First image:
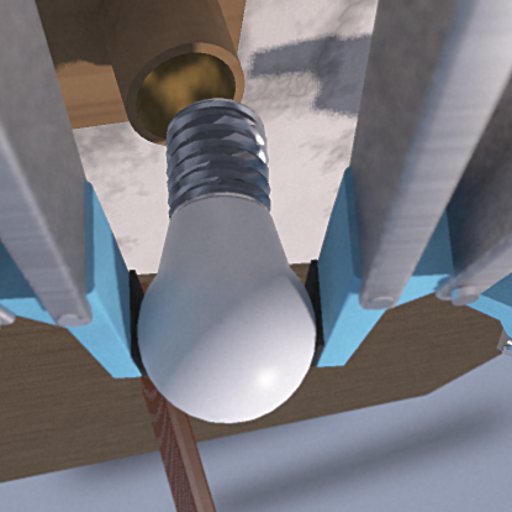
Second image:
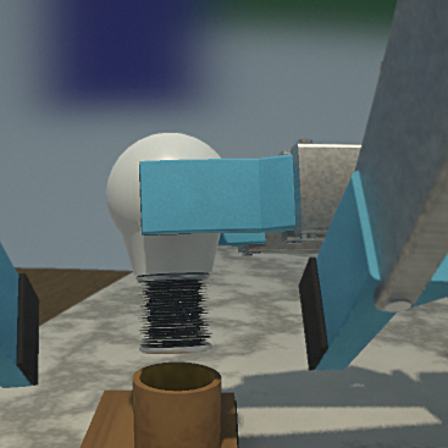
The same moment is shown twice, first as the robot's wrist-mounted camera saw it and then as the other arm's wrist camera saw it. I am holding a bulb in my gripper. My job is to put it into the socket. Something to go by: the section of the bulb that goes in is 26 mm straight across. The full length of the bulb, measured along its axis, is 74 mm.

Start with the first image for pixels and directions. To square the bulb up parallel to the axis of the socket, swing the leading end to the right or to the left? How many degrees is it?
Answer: Left, 14°

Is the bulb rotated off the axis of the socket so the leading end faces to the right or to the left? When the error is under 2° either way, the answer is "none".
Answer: Right

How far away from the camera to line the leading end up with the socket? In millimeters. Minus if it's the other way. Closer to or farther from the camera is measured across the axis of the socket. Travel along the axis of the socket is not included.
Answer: -1.5

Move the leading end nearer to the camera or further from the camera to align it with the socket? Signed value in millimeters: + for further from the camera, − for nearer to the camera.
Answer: -1.5

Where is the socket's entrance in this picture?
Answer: [186, 99]

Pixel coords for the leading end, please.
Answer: [215, 134]

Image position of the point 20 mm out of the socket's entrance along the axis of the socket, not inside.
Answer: [208, 166]

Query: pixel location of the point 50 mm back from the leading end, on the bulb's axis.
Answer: [226, 321]

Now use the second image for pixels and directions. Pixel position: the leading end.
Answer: [176, 350]

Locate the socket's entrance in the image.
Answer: [176, 376]

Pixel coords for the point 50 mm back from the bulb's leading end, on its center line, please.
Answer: [170, 203]

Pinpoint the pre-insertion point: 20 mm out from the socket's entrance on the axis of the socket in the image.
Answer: [176, 322]

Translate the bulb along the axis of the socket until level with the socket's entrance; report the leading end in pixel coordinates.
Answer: [176, 381]

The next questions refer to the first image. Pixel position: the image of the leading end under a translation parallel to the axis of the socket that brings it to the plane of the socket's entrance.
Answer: [203, 97]

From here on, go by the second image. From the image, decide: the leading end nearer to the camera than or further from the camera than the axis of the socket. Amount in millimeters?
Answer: Nearer, 4.6 mm
